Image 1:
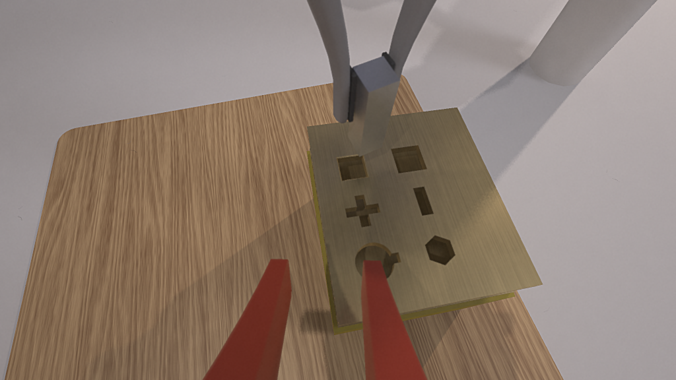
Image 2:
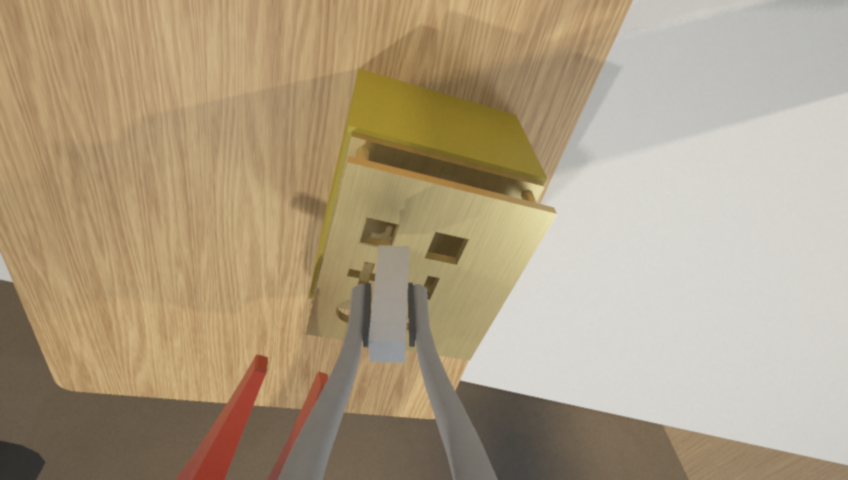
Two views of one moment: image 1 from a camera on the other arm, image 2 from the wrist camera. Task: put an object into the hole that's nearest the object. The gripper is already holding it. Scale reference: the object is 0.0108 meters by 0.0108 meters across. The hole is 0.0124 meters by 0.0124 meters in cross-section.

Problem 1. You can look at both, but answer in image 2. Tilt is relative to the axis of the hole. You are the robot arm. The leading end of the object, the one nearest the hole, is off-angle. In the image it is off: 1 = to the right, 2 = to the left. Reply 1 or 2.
1

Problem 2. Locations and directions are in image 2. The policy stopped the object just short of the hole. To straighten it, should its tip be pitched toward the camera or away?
Its tip should be pitched away from the camera.

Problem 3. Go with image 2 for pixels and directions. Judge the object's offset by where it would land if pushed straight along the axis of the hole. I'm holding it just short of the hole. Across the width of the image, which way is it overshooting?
To the right.

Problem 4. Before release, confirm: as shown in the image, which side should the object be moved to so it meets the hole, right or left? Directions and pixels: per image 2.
Left

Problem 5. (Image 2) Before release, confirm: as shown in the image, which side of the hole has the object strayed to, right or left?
Right

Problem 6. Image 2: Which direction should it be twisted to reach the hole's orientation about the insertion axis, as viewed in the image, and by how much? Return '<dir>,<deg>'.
clockwise,15

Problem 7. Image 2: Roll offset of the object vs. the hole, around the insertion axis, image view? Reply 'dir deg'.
ccw 15

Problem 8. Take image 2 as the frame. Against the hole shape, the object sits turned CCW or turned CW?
CCW

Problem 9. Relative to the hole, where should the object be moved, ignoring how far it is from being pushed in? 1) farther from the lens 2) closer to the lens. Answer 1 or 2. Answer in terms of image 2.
1
